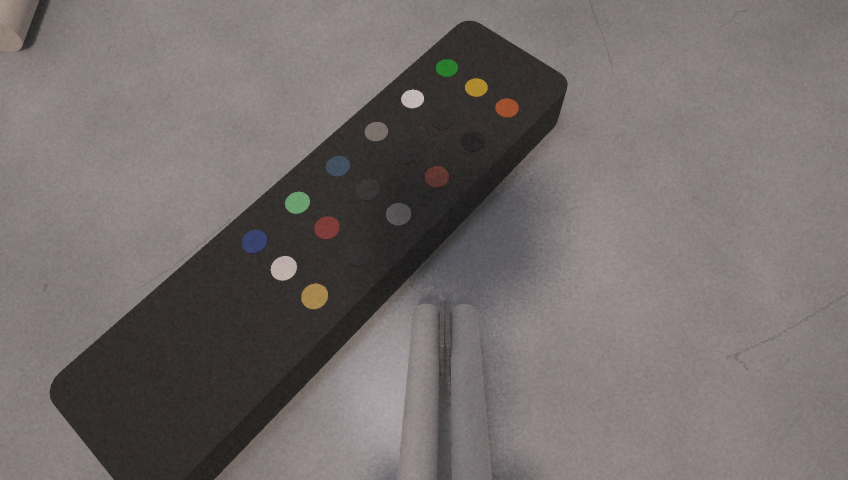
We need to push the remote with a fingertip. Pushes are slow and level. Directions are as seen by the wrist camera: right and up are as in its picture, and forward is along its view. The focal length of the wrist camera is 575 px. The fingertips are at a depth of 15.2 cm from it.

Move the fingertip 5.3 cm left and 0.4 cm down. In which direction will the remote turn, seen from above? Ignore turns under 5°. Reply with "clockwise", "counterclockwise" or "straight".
clockwise

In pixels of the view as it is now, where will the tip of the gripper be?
(242, 330)

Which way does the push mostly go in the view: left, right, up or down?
left

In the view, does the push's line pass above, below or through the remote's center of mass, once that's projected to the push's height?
Below it

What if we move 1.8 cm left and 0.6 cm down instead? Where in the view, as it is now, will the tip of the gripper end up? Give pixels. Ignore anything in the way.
(376, 338)

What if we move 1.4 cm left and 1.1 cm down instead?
(393, 358)

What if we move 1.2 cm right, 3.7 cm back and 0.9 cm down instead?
(511, 383)

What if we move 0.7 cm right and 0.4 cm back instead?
(474, 317)

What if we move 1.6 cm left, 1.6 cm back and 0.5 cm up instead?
(380, 301)
